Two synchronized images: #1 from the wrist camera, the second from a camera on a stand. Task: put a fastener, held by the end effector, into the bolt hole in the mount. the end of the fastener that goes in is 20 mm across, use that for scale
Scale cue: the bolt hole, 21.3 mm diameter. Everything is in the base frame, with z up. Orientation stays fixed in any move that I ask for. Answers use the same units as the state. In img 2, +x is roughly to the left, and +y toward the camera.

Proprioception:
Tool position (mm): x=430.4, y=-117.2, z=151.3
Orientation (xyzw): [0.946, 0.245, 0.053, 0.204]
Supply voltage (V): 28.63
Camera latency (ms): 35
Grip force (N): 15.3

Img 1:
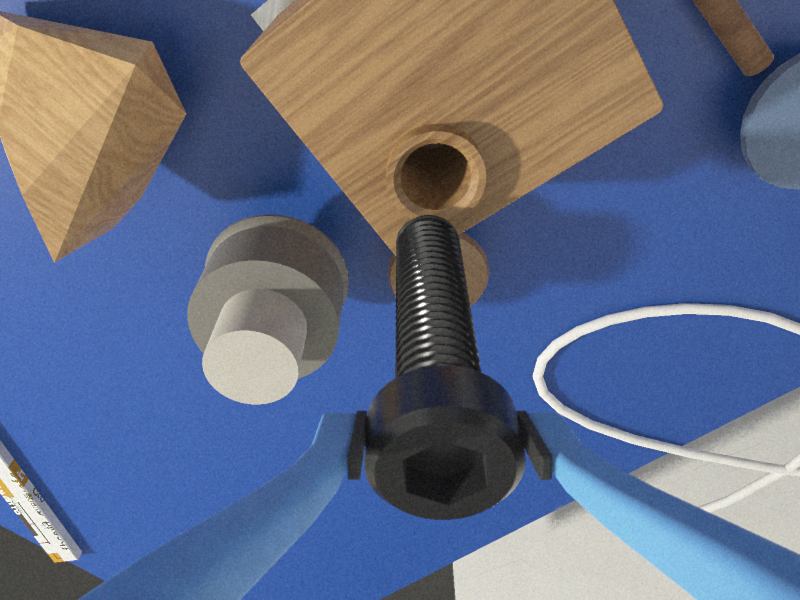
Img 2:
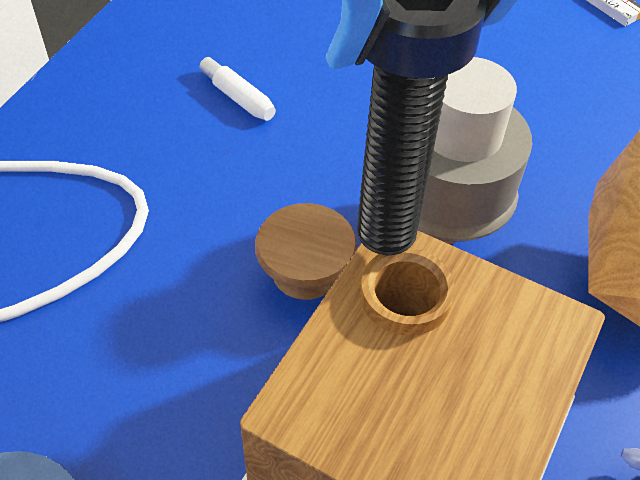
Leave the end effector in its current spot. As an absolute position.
x=430.4, y=-117.2, z=151.3

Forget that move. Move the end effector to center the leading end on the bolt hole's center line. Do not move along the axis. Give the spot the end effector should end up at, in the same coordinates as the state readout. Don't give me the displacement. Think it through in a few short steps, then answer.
Now at x=430.4, y=-117.2, z=151.3
Move by x=-7.4, y=17.7, z=0.0
x: 430.4 - 7.4 = 423.0
y: -117.2 + 17.7 = -99.5
z: 151.3 + 0.0 = 151.3
Answer: x=423.0, y=-99.5, z=151.3

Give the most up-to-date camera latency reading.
35 ms
